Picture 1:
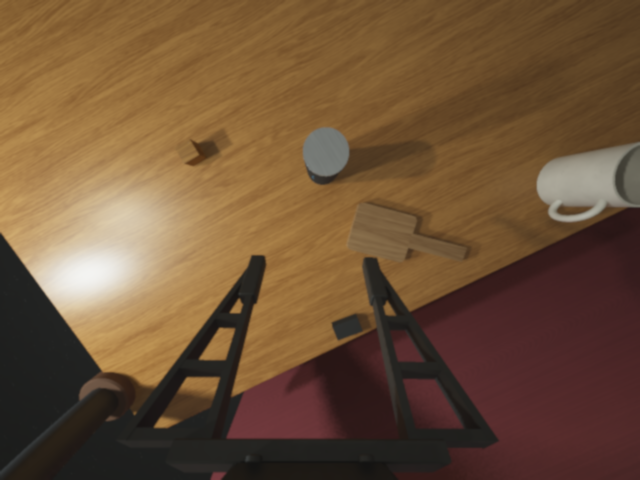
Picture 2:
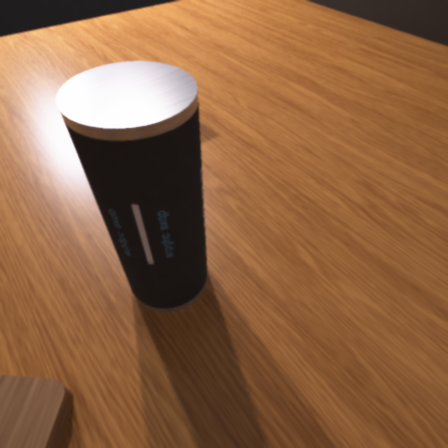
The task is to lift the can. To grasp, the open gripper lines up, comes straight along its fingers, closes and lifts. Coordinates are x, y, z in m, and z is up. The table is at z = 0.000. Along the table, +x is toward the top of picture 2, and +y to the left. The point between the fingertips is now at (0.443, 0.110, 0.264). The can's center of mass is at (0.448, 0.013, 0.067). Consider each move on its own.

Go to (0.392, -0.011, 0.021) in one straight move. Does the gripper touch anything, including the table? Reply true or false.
true

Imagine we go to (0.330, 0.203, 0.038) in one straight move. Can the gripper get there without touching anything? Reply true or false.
true

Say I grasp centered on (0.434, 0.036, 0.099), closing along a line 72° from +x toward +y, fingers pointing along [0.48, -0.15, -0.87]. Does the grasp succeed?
No
